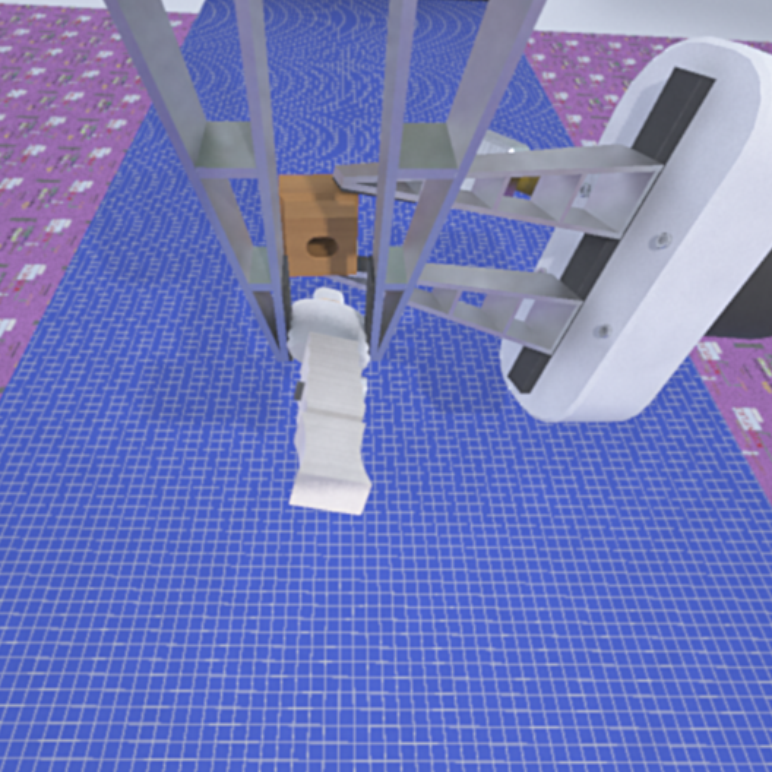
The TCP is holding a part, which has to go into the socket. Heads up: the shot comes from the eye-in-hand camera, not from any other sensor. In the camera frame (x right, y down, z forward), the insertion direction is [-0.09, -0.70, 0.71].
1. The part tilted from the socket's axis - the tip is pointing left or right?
right
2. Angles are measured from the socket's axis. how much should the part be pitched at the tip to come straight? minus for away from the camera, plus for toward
+7°
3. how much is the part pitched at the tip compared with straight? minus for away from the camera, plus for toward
-7°
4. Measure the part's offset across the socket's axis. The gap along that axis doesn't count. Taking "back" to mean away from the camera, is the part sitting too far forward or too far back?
too far back
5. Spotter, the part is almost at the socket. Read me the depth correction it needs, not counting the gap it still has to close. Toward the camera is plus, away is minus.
+5.1 mm
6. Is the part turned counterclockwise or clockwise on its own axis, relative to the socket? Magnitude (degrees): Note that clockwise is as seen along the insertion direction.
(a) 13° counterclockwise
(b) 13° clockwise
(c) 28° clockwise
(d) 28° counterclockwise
b
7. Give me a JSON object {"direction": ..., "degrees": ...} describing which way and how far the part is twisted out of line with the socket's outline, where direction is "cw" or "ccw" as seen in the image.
{"direction": "cw", "degrees": 13}
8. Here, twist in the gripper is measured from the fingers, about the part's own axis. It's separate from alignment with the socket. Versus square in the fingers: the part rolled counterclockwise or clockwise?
clockwise
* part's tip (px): (328, 297)
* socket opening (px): (322, 248)
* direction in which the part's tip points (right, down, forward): [-0.03, -0.61, 0.79]
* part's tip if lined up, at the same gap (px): (326, 279)
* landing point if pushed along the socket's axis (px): (324, 264)
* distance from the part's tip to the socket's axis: 5.1 mm
